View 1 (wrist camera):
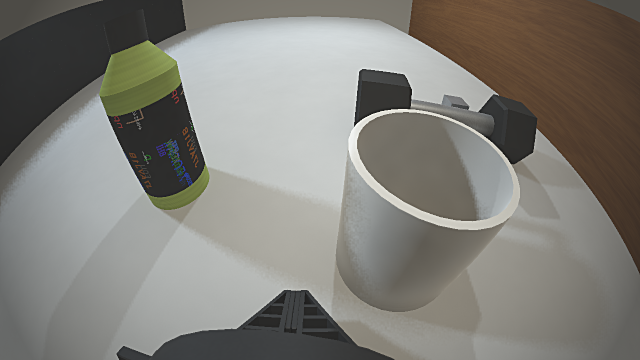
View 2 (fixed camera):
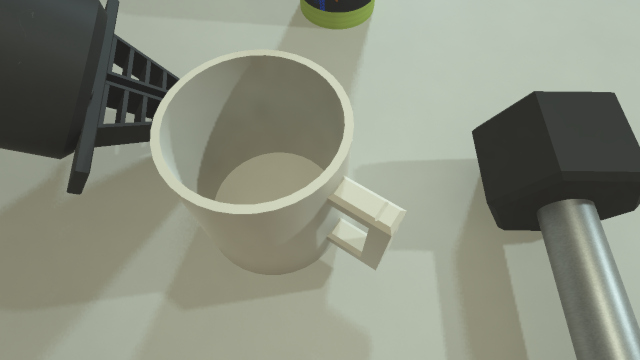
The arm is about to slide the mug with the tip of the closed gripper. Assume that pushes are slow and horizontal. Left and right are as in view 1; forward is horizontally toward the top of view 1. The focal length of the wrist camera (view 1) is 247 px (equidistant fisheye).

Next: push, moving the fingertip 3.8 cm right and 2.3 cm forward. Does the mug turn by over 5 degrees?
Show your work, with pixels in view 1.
The push goes from (296, 303) to (365, 265).
In view 1, it goes mostly right.
The center of mass is at (415, 216). Projected to the push's height, it's at (403, 240).
The push's line passes through the center of mass.
Pushing right, through the center of mass, slides it with almost no turn.
Answer: No

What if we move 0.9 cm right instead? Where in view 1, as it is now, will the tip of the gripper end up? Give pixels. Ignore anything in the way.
(313, 303)
